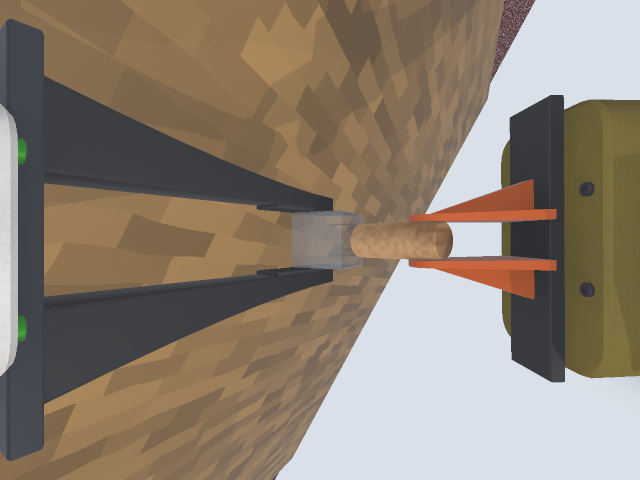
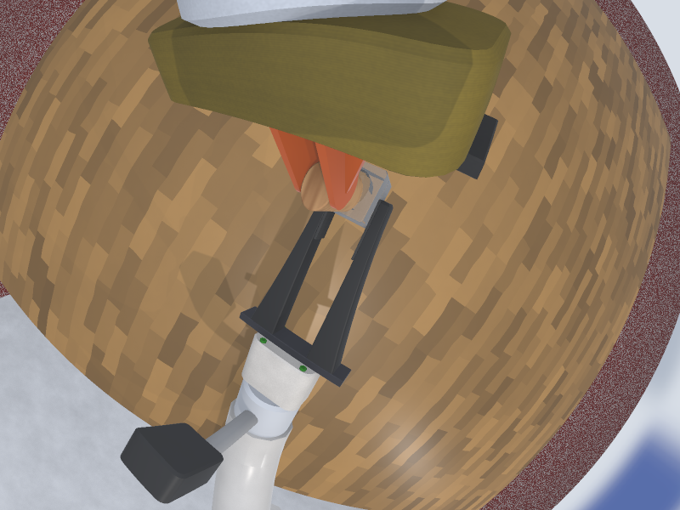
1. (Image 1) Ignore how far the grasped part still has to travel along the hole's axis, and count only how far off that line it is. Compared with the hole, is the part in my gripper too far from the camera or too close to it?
It's too close to the camera.
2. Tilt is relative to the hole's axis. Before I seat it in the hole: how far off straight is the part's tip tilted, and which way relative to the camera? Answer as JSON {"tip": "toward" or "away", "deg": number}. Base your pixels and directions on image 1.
{"tip": "away", "deg": 13}
